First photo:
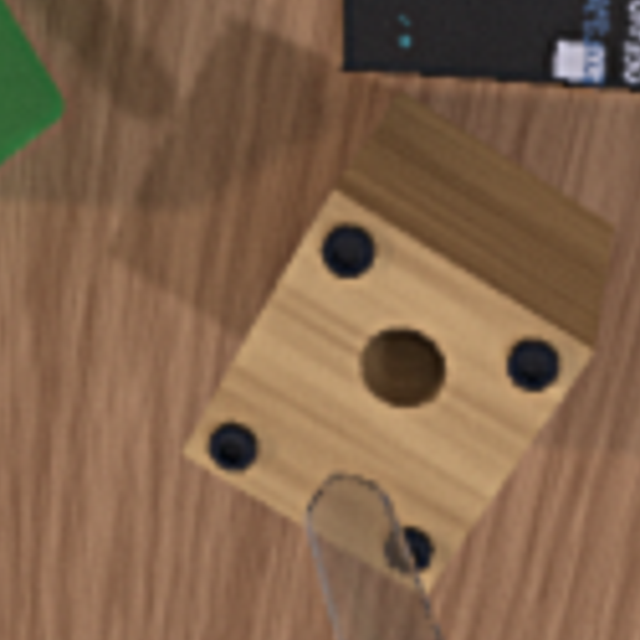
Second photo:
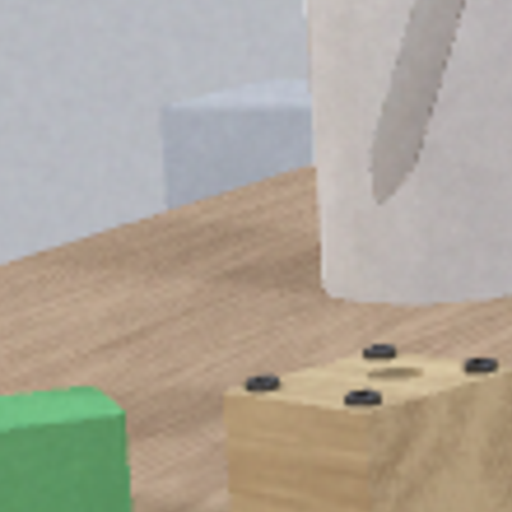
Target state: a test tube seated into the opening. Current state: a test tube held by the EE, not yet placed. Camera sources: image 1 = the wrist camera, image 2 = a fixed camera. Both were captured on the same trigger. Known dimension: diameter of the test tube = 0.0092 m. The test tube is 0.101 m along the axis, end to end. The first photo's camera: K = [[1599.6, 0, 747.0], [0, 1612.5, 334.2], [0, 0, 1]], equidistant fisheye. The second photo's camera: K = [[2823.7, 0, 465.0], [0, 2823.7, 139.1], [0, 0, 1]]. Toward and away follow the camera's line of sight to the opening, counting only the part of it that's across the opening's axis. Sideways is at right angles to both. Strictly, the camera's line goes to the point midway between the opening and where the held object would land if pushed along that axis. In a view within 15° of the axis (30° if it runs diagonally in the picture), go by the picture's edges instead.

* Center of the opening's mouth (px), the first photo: (403, 368)
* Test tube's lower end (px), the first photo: (337, 480)
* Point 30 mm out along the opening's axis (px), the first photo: (356, 483)
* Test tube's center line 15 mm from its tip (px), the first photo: (359, 550)
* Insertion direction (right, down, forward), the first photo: [-0.02, -0.40, 0.92]
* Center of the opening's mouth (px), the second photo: (394, 373)
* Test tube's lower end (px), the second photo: (379, 201)
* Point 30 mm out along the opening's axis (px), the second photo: (385, 220)
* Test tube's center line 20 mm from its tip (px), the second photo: (409, 103)
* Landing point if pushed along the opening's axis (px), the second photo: (389, 371)
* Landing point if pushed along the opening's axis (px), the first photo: (392, 352)
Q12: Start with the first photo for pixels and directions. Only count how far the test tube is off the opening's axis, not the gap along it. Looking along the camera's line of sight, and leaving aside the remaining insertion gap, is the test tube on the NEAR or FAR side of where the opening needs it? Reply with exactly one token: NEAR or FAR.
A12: NEAR
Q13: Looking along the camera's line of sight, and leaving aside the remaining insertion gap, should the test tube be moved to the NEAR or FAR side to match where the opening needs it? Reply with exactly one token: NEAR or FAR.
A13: FAR
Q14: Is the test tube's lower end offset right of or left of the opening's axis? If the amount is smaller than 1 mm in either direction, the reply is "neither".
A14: Left
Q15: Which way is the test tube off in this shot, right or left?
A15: It's off to the left.
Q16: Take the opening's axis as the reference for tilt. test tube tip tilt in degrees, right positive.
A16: -18.1
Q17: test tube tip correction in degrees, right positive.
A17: 18.1
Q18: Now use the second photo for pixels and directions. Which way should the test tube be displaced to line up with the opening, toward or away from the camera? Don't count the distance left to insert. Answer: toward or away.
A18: toward
